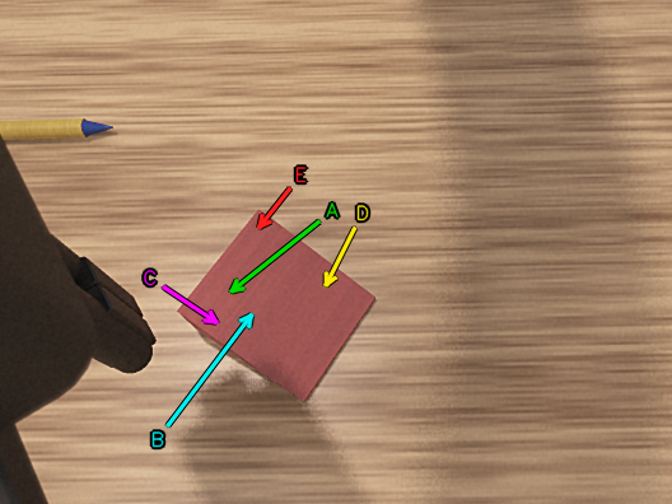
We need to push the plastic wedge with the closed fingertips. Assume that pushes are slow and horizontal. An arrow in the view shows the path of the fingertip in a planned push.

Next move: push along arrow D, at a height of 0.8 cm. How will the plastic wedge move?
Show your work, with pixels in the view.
The push goes from (354, 228) to (326, 284).
In the view, it goes mostly down.
The center of mass is at (268, 298).
The push's line passes right of the center of mass.
Pushing down, right of the center of mass, turns it clockwise.
Answer: It slides, and turns clockwise by about 20° (seen from above).
